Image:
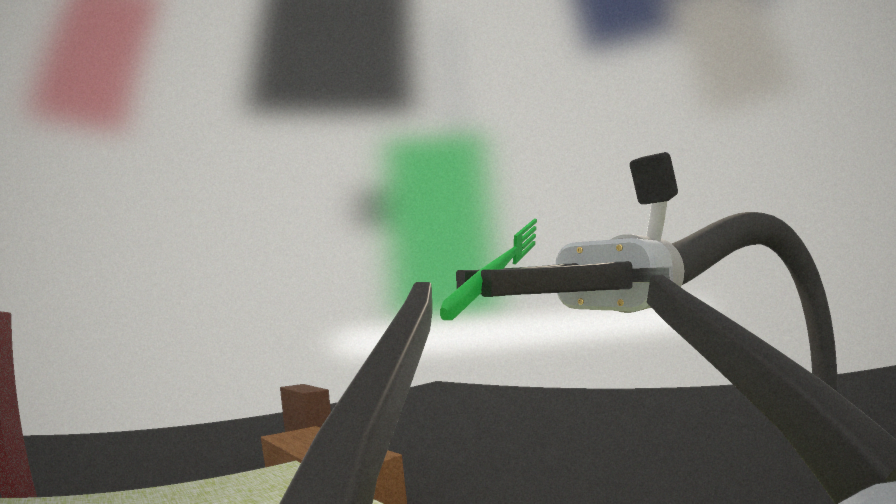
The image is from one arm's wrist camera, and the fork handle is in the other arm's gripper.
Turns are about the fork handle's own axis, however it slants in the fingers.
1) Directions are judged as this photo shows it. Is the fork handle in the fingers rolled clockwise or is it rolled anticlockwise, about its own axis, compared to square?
Clockwise
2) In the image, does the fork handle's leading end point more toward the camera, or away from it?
Toward
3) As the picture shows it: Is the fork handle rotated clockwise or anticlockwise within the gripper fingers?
Clockwise
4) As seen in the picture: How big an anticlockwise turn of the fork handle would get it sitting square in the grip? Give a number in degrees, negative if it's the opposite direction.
20
